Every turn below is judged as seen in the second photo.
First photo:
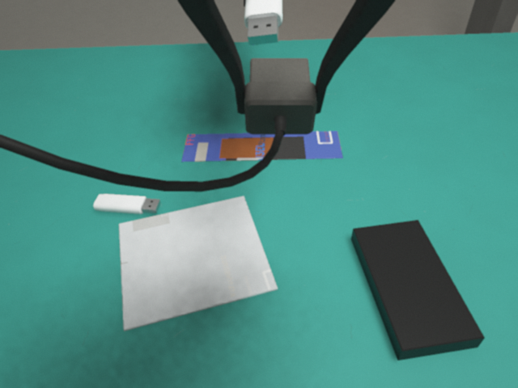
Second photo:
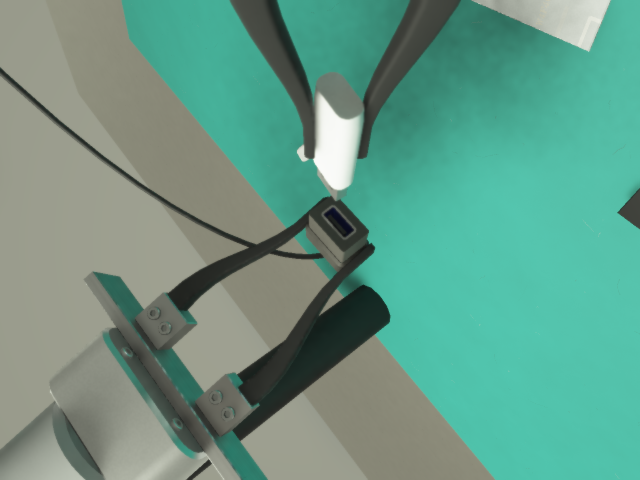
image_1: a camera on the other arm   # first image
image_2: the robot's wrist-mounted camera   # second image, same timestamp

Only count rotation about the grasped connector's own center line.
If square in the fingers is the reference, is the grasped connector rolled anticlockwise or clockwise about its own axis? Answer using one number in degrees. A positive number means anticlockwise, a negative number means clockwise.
32

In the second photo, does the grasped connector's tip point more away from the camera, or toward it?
Away
